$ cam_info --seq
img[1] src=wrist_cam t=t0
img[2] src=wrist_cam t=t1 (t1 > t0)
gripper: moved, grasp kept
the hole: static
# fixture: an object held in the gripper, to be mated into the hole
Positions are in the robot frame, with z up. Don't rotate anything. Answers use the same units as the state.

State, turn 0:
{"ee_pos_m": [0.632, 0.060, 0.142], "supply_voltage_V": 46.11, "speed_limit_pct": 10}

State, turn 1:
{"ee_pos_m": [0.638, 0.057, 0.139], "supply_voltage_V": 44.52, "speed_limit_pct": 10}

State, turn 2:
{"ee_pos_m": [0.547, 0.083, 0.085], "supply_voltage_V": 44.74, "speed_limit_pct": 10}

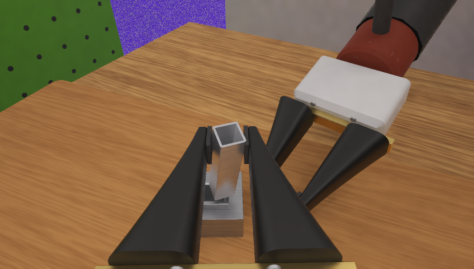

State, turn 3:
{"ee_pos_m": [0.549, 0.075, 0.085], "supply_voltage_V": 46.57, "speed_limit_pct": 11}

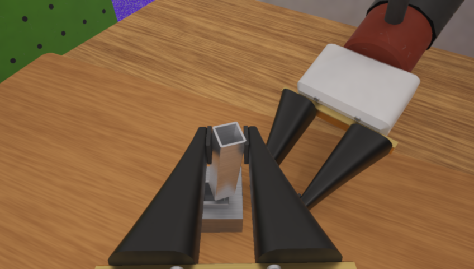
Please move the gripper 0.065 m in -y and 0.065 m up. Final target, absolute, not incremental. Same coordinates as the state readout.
[0.549, 0.010, 0.150]
